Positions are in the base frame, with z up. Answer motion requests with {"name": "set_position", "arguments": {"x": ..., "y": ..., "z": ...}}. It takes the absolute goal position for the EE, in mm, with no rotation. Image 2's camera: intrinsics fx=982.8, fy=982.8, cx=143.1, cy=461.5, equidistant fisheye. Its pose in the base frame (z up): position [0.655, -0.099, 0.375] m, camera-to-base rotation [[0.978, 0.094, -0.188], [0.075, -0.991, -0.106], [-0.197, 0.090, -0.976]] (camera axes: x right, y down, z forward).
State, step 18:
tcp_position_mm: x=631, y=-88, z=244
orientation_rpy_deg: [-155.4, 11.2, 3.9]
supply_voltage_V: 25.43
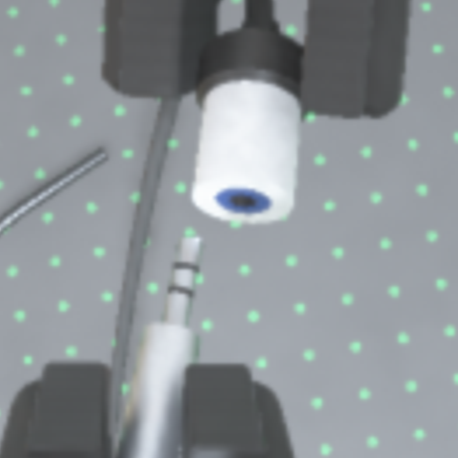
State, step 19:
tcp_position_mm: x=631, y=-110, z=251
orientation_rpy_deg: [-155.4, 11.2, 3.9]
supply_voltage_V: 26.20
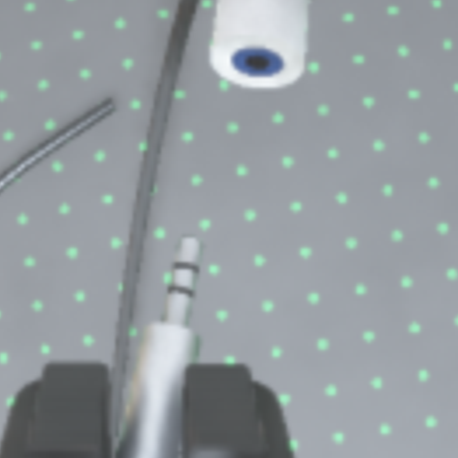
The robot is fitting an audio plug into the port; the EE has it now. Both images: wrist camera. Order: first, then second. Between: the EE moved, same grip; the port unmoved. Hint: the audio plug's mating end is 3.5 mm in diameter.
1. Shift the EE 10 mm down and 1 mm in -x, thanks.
{"name": "set_position", "arguments": {"x": 630, "y": -110, "z": 241}}
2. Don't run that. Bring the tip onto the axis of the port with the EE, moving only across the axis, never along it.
{"name": "set_position", "arguments": {"x": 638, "y": -109, "z": 253}}
